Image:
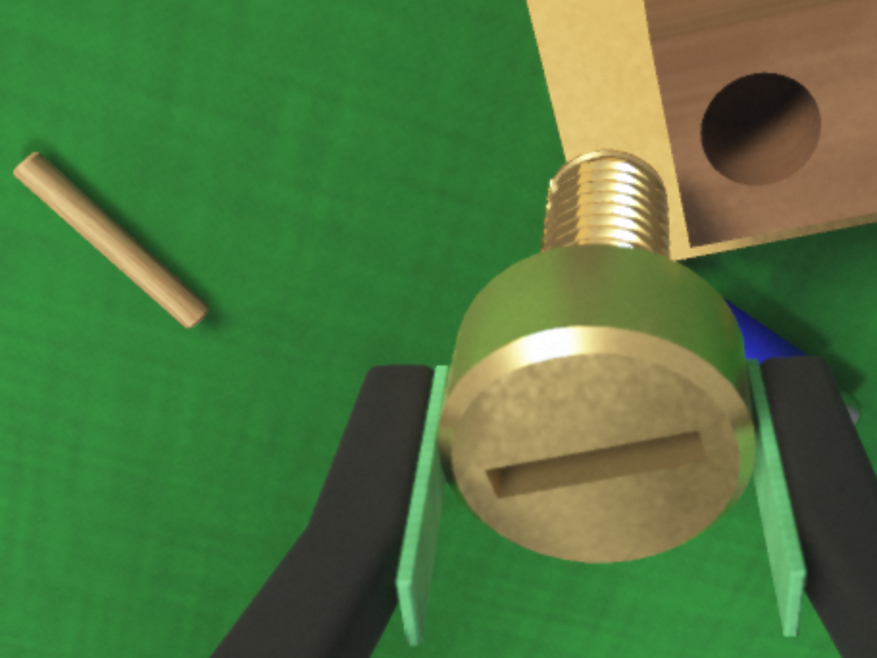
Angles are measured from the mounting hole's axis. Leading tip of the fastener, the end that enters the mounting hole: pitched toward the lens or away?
Toward the lens

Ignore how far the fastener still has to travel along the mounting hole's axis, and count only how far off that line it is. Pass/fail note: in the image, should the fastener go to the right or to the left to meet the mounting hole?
To the right

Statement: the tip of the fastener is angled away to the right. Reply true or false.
true

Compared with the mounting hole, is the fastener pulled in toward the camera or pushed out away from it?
Pushed out

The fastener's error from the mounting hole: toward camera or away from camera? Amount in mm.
Away from camera, 1.5 mm.
